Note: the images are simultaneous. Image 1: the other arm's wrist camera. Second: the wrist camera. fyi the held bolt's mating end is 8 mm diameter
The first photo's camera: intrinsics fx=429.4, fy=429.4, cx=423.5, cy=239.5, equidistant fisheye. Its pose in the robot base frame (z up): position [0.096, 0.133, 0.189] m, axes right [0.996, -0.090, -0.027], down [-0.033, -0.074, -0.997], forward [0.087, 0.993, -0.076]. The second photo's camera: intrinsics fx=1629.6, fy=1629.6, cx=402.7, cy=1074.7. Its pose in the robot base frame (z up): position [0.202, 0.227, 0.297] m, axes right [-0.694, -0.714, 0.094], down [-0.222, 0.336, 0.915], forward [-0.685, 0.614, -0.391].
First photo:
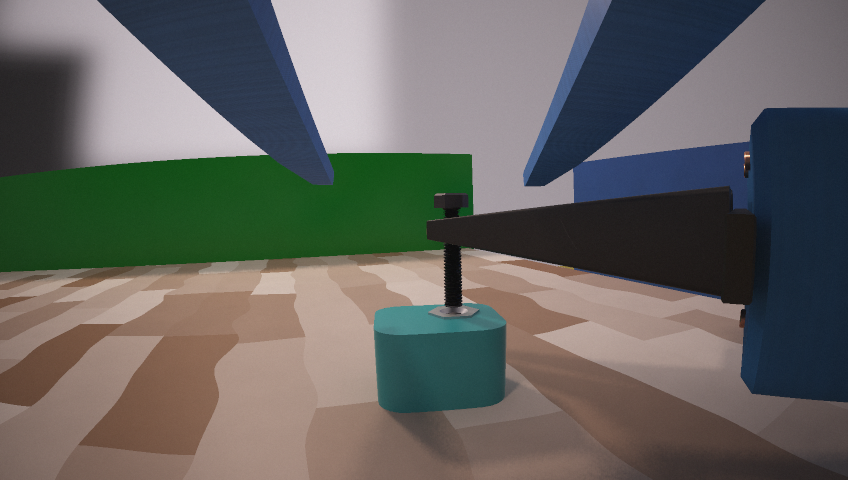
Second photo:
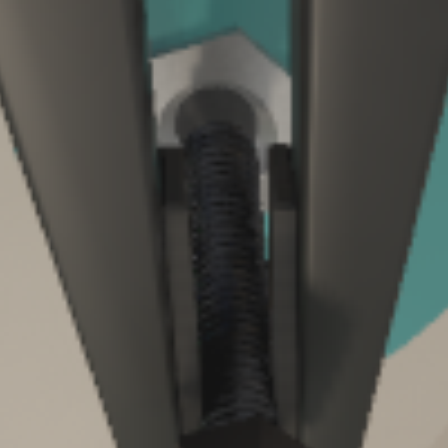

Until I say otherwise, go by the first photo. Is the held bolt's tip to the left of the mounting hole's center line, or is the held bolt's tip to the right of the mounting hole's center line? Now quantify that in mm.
0.1 mm left

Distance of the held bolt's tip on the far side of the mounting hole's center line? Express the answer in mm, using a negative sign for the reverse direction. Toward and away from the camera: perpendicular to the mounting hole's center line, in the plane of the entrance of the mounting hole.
0.0

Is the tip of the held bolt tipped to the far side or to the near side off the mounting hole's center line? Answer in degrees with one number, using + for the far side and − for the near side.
0
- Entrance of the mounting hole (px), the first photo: [453, 310]
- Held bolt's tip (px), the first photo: [453, 305]
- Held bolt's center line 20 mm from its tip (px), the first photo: [452, 259]
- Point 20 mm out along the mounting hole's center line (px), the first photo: [453, 264]
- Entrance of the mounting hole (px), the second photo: [217, 138]
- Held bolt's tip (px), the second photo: [219, 155]
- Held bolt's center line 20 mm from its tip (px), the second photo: [230, 301]
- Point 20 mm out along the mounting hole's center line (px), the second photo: [227, 283]
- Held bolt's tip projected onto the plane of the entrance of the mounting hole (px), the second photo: [218, 139]
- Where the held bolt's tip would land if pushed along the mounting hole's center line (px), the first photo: [453, 310]
